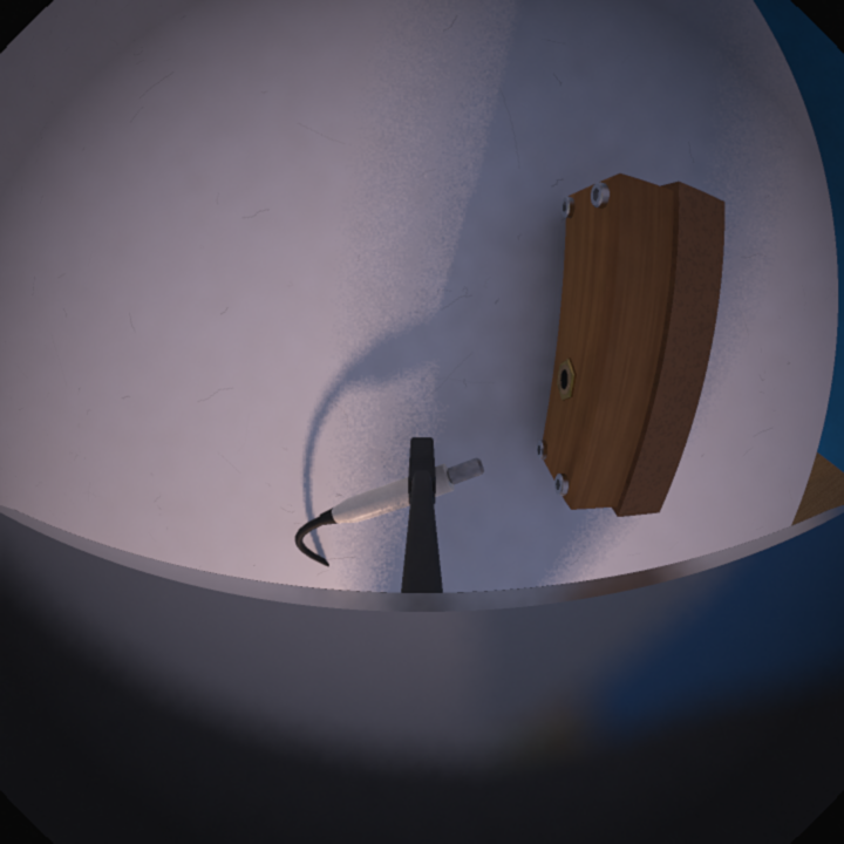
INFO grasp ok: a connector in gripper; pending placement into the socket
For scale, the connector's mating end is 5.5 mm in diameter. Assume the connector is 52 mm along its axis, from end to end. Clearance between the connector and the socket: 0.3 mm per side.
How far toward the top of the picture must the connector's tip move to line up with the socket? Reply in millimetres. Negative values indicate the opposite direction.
26
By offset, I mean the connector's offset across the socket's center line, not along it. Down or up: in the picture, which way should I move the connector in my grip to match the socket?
up
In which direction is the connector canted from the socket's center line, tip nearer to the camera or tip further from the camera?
nearer
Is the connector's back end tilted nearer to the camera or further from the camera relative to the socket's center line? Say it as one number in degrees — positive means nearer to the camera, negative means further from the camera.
-11
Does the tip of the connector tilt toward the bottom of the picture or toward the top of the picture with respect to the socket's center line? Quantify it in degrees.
up, 22 deg
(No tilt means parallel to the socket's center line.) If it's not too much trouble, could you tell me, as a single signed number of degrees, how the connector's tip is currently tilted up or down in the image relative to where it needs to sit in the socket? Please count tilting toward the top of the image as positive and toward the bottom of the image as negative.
+22°
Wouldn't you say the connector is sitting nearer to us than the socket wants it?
No
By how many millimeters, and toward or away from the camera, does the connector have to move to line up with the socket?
8 mm toward the camera.
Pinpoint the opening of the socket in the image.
[564, 379]
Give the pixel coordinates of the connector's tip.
[482, 464]
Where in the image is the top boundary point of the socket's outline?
[564, 369]
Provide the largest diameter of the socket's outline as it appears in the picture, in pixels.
20 px
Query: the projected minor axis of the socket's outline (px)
8 px
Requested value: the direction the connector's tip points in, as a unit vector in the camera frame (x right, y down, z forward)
[0.91, -0.36, -0.19]
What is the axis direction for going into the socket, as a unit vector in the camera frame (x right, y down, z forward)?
[1.00, 0.02, -0.01]
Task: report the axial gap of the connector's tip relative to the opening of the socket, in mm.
23 mm
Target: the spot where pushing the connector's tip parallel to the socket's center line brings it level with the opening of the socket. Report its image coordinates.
[553, 464]
